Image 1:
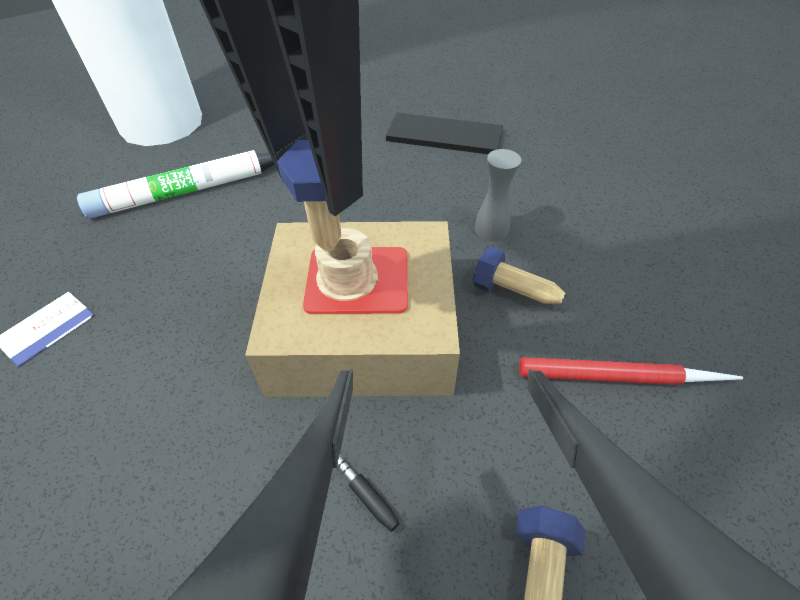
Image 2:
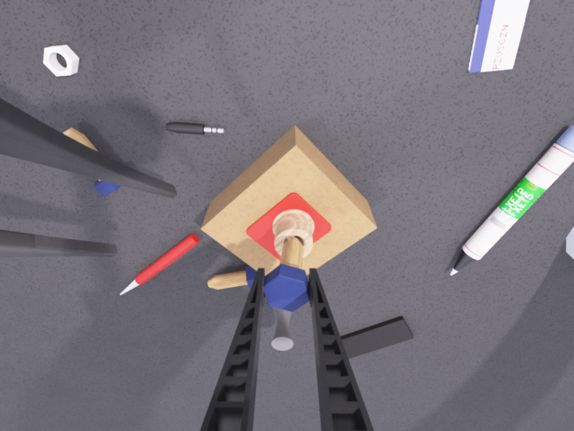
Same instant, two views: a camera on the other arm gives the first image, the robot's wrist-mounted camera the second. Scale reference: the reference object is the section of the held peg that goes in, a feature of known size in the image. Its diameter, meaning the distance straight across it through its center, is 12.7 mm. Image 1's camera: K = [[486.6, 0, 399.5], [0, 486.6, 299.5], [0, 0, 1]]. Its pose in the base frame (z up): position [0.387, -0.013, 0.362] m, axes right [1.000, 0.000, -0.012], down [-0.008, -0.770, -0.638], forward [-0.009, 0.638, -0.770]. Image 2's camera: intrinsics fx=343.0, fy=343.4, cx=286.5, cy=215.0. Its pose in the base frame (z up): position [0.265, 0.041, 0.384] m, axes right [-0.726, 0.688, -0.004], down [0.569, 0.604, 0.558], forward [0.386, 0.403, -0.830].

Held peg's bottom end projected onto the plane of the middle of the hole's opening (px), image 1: (330, 255)
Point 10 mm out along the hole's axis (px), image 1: (340, 230)
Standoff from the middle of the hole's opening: 5.9 mm
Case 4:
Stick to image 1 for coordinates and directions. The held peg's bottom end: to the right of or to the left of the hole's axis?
Left
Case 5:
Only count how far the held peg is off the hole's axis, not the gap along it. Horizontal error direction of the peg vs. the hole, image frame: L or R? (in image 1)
L
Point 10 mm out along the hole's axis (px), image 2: (293, 255)
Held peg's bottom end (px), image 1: (328, 245)
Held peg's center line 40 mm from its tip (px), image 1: (316, 177)
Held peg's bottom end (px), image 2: (294, 241)
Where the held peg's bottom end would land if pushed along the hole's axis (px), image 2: (294, 235)
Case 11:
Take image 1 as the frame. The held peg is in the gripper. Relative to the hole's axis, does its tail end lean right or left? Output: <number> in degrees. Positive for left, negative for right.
-0.1
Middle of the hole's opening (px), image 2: (293, 245)
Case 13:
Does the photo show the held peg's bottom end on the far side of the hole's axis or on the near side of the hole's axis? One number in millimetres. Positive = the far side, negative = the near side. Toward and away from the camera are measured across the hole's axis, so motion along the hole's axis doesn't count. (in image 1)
-4.2
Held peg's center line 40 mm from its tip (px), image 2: (287, 284)
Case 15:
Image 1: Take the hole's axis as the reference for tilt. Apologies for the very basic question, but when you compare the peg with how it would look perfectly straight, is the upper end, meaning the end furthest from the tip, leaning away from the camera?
No
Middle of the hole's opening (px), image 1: (342, 246)
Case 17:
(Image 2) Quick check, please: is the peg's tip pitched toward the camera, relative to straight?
No
